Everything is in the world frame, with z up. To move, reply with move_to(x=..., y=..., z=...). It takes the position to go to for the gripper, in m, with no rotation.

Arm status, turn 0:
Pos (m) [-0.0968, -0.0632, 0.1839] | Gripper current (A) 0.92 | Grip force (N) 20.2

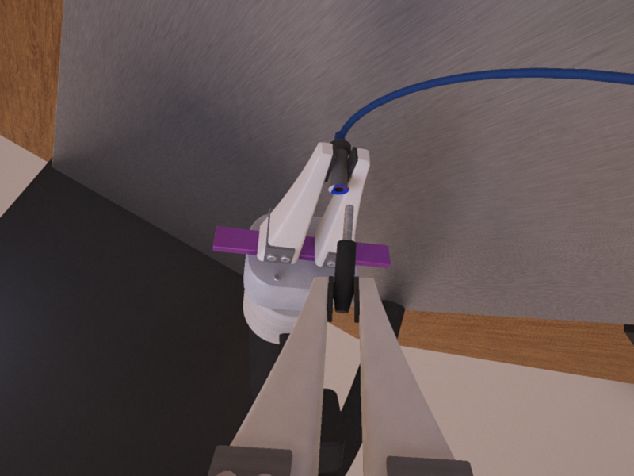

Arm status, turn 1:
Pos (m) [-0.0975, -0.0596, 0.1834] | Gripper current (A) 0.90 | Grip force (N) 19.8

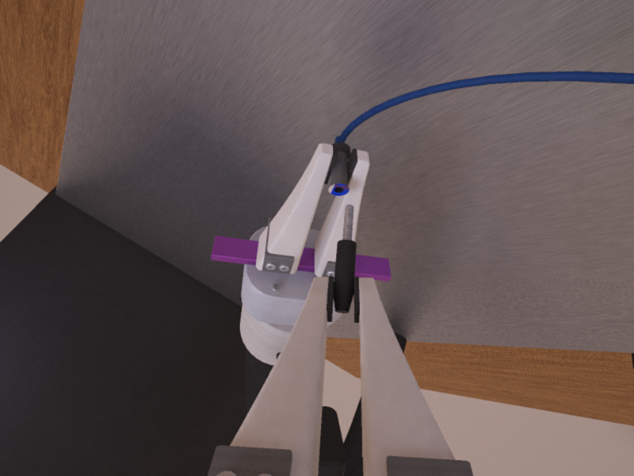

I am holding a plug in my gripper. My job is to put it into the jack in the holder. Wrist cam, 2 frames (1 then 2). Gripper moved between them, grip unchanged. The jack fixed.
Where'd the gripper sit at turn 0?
[-0.0968, -0.0632, 0.1839]
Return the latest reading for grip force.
19.8 N
